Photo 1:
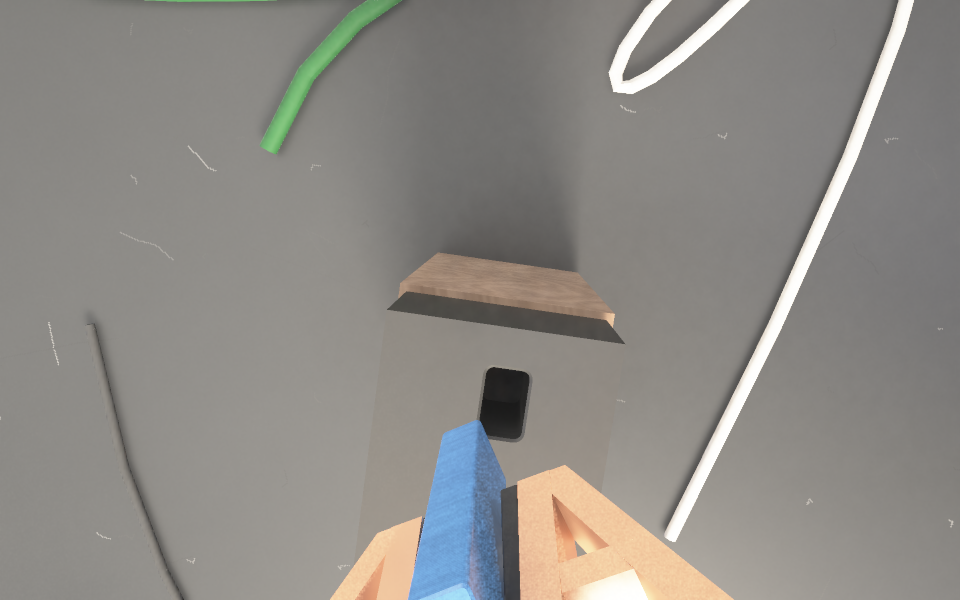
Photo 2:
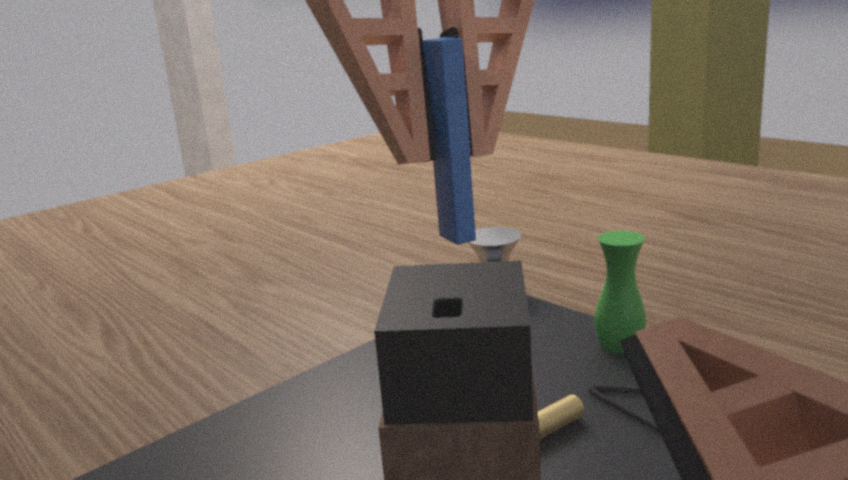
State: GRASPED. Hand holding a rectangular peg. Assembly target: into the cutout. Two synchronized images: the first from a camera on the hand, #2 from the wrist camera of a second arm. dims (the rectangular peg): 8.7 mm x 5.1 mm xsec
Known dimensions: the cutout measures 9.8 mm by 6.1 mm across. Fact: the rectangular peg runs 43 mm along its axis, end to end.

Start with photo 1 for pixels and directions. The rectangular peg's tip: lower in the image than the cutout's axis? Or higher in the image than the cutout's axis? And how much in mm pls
3.0 mm lower
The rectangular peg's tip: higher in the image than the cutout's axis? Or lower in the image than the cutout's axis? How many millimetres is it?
3.0 mm lower
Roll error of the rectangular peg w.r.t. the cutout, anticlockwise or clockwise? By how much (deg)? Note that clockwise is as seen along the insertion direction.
31.1° anticlockwise
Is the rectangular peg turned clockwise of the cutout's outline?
No.
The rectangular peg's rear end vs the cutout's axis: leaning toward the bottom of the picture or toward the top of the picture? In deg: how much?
1.0° down
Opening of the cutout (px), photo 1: [503, 404]
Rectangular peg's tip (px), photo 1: [474, 457]
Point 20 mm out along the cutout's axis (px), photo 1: [503, 445]
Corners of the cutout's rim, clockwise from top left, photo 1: [487, 366], [530, 373], [520, 441], [477, 434]
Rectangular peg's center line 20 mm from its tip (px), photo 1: [469, 521]
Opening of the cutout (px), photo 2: [447, 307]
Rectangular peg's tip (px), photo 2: [457, 238]
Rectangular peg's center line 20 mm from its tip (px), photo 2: [450, 150]
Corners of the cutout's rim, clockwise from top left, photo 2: [435, 299], [461, 298], [460, 316], [432, 317]
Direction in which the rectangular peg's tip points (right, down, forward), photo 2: [0.09, 0.95, 0.31]
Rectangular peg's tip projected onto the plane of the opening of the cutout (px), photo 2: [461, 300]
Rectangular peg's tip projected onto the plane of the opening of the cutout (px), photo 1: [478, 425]
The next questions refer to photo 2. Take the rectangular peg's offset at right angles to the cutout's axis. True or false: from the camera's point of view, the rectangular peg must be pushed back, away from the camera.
False
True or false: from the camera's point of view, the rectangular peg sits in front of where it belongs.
False
